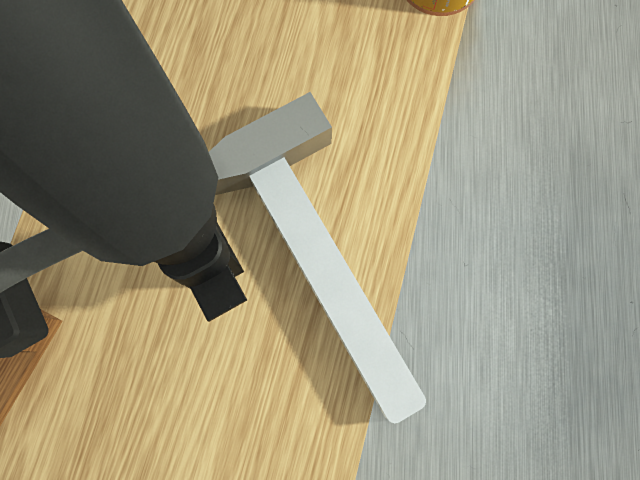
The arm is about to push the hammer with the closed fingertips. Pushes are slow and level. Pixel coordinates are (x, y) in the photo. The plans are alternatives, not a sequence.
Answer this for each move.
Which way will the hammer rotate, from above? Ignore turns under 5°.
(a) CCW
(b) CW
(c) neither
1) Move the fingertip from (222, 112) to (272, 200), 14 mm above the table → a
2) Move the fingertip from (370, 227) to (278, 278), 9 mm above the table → b
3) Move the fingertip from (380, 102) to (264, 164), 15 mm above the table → c
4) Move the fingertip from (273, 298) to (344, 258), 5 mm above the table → a
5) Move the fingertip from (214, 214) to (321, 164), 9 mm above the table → a
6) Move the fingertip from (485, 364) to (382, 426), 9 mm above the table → b
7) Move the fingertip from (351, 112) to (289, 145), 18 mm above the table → c
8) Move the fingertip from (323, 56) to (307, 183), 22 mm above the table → b
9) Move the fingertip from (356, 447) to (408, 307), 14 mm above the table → a
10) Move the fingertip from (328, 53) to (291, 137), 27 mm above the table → b
